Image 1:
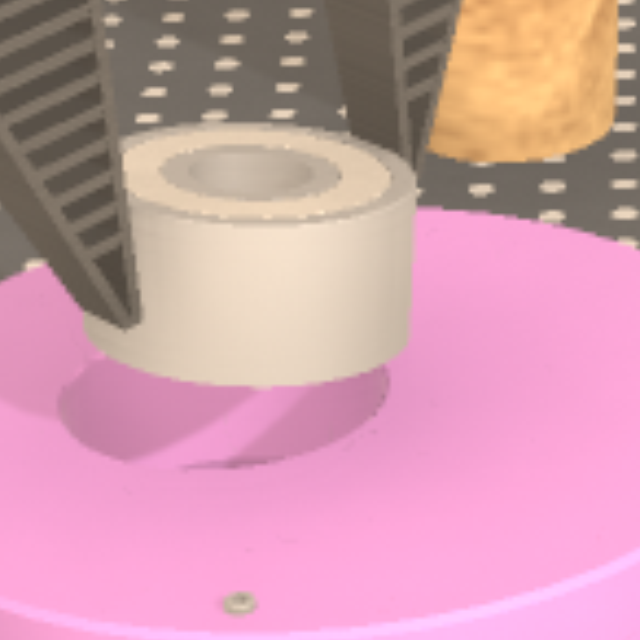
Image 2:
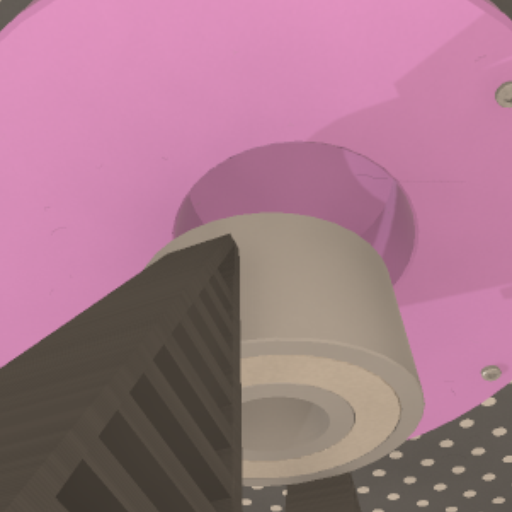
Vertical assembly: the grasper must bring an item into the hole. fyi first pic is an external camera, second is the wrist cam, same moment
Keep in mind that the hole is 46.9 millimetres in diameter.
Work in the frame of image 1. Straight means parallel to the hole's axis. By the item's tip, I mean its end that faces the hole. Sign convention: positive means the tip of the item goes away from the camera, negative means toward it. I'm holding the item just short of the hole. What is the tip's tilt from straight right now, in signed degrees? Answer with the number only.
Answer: -5

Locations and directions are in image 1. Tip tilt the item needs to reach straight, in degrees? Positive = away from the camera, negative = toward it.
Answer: +5°

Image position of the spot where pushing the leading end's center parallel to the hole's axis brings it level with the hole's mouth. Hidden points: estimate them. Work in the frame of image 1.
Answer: [253, 405]

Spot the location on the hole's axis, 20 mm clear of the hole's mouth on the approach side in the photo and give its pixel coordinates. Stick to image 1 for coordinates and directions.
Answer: [211, 265]

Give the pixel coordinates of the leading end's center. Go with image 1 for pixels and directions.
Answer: [246, 327]

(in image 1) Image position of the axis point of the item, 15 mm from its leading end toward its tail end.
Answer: [249, 226]

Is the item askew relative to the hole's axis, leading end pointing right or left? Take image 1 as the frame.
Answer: Left

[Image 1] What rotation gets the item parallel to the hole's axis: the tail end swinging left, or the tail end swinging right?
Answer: Left

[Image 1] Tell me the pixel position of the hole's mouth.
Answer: [223, 391]

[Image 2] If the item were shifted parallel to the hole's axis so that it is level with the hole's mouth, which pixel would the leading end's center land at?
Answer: [262, 258]

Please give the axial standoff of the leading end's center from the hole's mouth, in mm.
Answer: 12

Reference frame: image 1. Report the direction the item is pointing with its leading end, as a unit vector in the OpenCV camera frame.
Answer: [-0.04, 0.92, 0.40]

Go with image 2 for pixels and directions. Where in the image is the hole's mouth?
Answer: [294, 248]

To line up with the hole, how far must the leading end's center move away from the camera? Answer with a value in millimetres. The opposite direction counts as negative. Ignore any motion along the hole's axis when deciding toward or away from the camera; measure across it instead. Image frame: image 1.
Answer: 5

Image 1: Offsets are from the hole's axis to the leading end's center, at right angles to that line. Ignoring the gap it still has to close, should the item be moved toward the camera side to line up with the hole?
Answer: No

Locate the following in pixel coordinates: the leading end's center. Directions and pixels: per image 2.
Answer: [263, 303]

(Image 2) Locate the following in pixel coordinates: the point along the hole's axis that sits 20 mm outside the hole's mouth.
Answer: [299, 325]

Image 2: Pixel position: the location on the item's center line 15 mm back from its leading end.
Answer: [269, 378]

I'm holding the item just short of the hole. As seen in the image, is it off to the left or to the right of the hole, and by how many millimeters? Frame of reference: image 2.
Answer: To the left, 6 mm

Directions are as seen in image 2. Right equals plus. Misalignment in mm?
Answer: -6 mm

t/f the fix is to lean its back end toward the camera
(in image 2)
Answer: true

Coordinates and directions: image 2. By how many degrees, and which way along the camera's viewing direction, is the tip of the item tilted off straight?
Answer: 7° toward the camera
